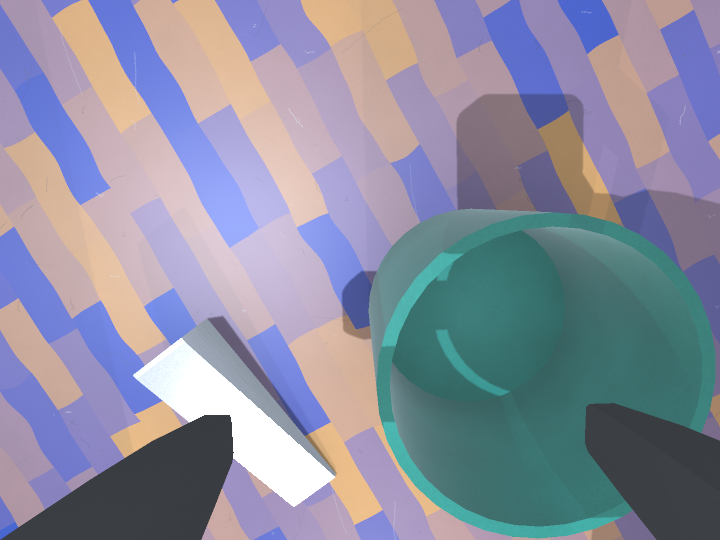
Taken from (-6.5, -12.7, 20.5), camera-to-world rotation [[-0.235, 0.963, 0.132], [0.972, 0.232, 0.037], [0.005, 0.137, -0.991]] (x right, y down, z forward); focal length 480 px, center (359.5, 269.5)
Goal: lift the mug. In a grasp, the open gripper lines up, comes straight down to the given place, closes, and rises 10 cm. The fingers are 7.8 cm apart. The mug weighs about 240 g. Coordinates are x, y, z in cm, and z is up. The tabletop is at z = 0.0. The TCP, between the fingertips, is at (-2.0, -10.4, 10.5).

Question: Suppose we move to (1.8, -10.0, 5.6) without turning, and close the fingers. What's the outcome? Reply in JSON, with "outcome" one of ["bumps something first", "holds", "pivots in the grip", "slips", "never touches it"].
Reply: {"outcome": "bumps something first"}

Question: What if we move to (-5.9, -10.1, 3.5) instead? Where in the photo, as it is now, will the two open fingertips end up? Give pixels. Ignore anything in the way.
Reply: (313, 241) and (533, 235)

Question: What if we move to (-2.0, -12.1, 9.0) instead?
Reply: (181, 391) and (493, 382)

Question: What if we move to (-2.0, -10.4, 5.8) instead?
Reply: (269, 364) and (515, 357)
